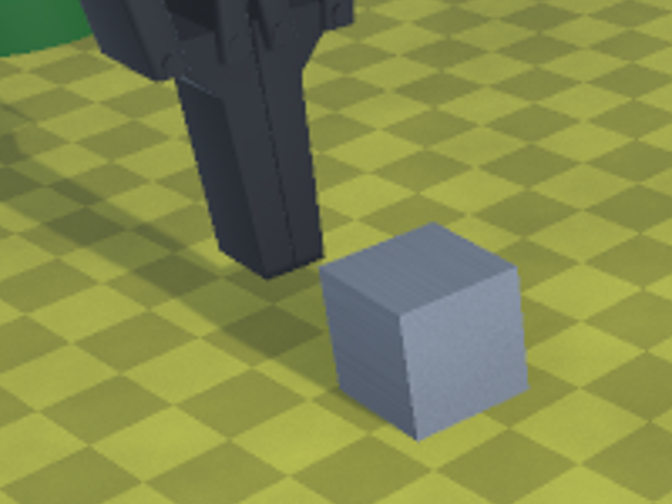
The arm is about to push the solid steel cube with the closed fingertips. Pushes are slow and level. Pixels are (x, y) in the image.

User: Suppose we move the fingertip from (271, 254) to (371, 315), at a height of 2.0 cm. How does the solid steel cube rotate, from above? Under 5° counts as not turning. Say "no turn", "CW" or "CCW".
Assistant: CCW
